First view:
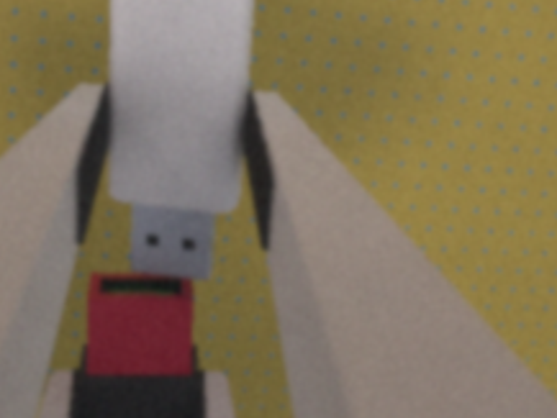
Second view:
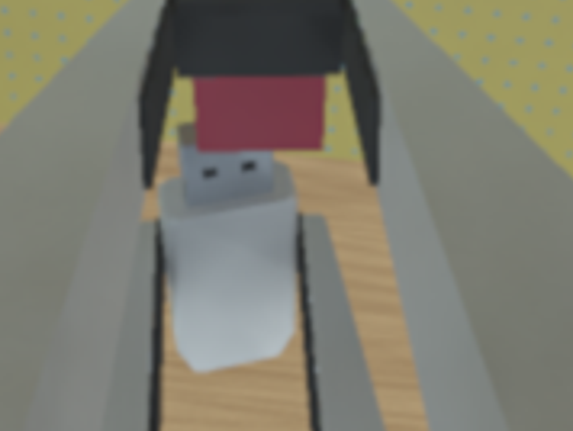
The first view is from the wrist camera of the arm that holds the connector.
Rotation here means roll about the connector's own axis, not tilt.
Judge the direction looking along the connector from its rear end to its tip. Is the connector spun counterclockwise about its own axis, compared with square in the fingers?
No
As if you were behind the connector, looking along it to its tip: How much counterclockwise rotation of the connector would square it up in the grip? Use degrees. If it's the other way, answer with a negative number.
10.8
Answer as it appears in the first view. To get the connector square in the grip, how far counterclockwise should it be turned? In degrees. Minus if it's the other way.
10.8
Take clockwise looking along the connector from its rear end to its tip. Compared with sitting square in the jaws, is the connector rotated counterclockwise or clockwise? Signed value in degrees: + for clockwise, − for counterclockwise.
10.8
